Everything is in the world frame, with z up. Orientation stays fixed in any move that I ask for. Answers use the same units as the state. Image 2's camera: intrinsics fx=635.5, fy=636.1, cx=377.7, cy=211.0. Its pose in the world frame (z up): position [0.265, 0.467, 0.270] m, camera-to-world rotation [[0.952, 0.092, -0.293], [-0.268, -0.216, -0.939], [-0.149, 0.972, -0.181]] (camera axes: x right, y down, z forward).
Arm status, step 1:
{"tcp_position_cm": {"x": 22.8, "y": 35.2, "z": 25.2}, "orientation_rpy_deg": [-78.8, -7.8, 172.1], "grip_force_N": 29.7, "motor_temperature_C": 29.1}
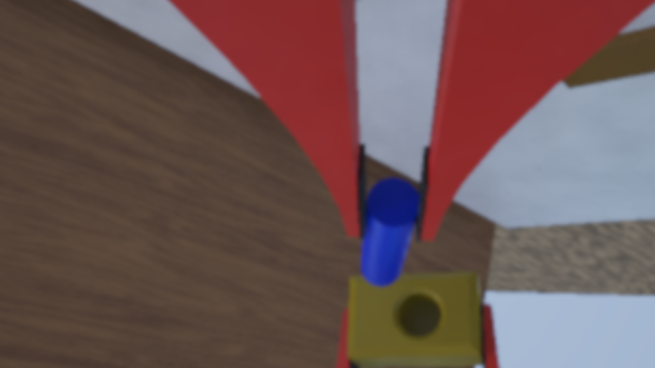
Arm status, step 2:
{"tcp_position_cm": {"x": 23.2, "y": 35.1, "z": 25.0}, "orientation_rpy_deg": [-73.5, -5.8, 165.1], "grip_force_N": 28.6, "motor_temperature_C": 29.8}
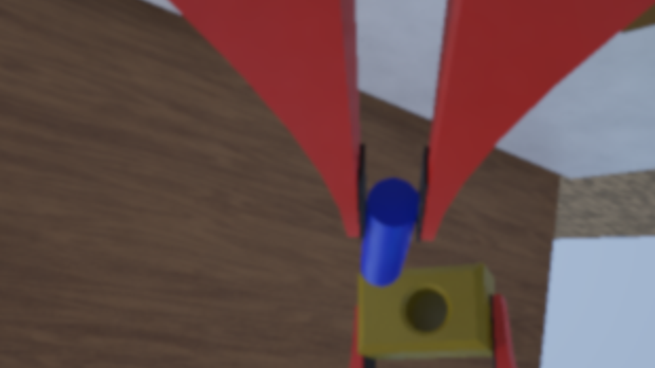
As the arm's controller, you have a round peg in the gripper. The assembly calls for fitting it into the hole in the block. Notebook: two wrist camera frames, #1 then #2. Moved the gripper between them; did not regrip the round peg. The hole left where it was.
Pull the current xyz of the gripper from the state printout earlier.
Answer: {"x": 23.2, "y": 35.1, "z": 25.0}
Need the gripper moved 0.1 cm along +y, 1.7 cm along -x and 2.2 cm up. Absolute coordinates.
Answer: {"x": 21.5, "y": 35.2, "z": 27.2}
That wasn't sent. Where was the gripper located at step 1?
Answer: {"x": 22.8, "y": 35.2, "z": 25.2}
